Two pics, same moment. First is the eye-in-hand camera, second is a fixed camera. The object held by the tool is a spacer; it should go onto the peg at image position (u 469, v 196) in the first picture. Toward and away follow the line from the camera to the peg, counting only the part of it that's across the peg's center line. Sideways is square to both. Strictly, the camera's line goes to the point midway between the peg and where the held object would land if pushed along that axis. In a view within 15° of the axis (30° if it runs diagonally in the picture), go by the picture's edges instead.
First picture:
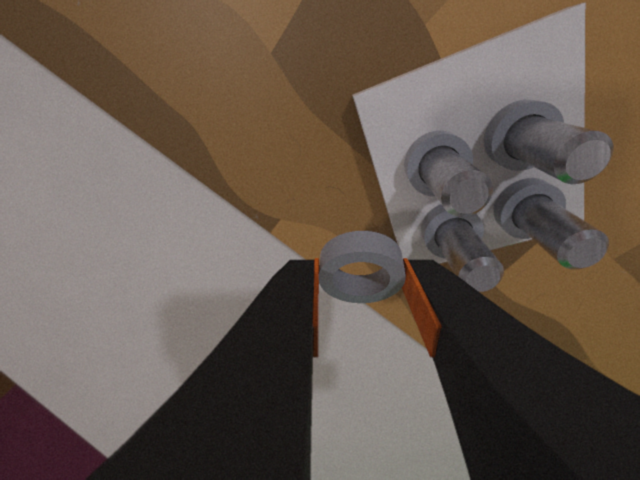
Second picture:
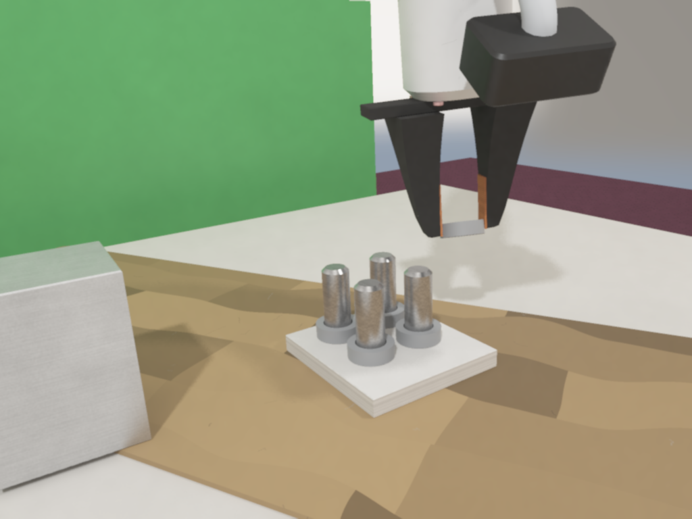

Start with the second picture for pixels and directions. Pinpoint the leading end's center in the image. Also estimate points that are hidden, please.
(462, 236)
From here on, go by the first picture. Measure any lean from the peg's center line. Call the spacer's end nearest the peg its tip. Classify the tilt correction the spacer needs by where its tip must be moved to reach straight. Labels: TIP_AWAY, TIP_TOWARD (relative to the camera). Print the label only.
TIP_AWAY
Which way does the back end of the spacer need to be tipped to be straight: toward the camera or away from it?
The back end needs to be tipped toward the camera.
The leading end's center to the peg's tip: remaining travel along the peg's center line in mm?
9.9 mm
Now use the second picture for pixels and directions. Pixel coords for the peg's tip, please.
(418, 268)
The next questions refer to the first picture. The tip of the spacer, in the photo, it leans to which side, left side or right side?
right
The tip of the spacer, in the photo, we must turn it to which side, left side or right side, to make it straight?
left
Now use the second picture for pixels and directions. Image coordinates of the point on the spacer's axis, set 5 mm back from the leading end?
(461, 227)
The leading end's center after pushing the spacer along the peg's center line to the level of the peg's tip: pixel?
(462, 253)
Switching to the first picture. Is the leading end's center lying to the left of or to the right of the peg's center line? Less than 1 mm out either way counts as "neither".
Left
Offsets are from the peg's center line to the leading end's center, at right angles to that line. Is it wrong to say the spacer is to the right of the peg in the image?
Yes
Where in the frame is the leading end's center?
(360, 258)
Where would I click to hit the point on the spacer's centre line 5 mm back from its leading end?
(360, 272)
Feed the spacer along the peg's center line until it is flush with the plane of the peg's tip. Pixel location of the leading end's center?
(358, 242)
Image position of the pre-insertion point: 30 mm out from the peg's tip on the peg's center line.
(518, 246)
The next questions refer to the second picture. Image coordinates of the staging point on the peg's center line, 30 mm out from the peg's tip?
(417, 213)
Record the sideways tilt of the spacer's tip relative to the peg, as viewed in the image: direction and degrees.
Right, 6°
